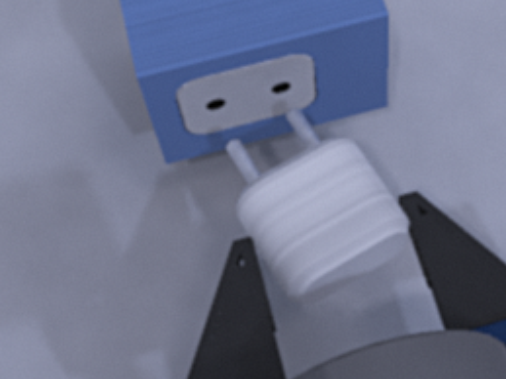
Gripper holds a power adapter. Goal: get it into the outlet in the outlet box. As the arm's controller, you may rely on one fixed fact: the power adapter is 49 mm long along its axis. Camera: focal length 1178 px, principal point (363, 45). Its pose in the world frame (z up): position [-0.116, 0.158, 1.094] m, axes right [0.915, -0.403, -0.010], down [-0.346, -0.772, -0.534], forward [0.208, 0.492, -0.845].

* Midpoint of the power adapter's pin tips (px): (262, 127)
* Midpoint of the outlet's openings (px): (248, 96)
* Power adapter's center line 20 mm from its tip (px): (298, 182)
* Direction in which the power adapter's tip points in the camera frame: [-0.53, -0.71, 0.47]
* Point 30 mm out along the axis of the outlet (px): (274, 188)
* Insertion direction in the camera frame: [-0.28, -0.81, 0.51]
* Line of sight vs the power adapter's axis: 62.6°
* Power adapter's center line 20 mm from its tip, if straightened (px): (279, 190)
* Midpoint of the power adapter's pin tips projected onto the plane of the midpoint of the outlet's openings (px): (253, 95)

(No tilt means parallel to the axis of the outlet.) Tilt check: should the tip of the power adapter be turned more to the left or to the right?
right

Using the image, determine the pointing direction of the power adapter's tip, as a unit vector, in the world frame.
[-0.14, 0.99, -0.01]

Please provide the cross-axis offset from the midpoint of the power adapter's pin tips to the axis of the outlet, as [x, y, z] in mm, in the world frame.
[-1.3, 0.2, 0.0]

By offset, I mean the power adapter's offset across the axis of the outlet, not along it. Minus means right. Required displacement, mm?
1.3 mm

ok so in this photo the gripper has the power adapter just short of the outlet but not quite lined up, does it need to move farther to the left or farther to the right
farther to the left
